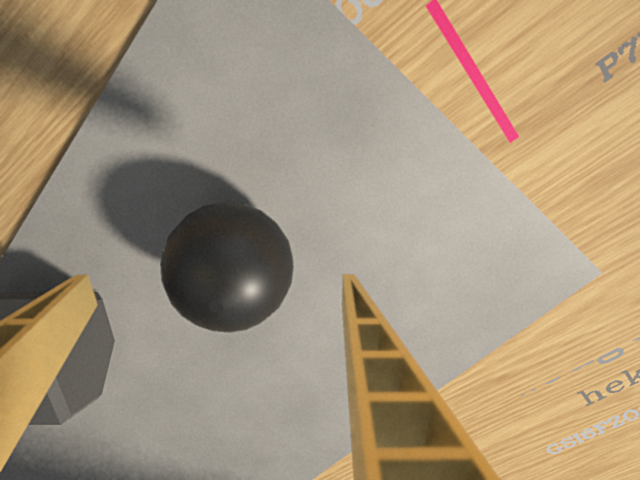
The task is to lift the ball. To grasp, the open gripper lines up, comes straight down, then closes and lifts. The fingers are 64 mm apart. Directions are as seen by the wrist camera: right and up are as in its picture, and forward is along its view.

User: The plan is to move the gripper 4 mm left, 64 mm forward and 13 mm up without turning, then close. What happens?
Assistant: It's held firmly, and lifts cleanly.

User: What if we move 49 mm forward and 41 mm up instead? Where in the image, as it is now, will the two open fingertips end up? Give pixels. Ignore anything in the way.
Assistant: (162, 162) and (335, 162)
